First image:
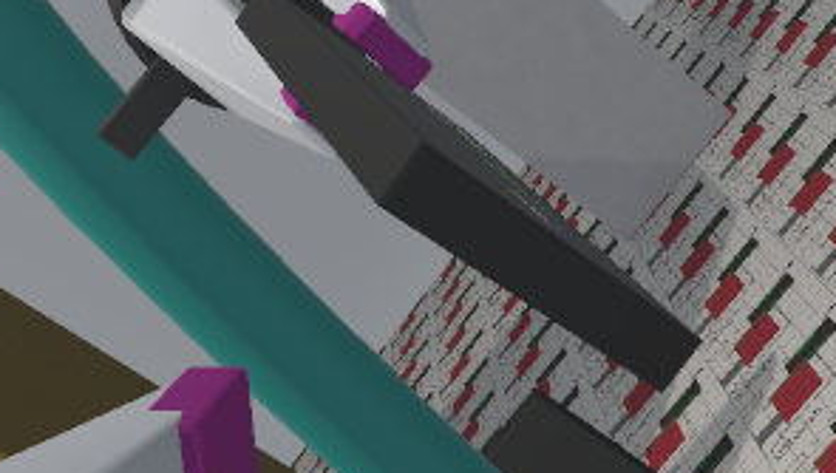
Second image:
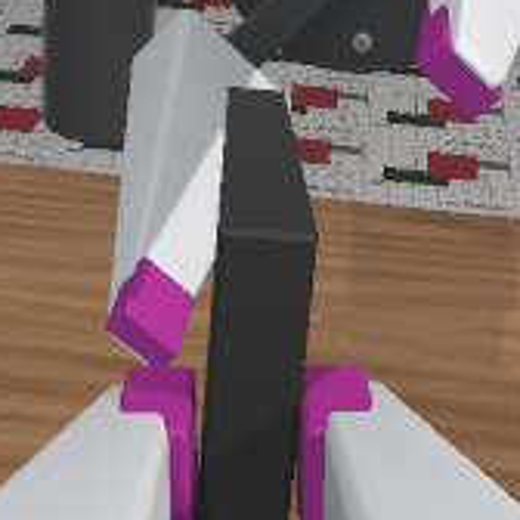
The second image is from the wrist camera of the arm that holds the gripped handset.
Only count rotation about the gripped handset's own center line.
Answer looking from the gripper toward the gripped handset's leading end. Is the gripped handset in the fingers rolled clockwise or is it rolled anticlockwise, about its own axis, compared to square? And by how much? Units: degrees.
clockwise, 5°
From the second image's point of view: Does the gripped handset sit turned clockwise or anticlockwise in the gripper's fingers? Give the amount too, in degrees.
clockwise, 5°
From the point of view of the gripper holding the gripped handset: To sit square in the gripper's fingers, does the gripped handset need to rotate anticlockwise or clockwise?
anticlockwise
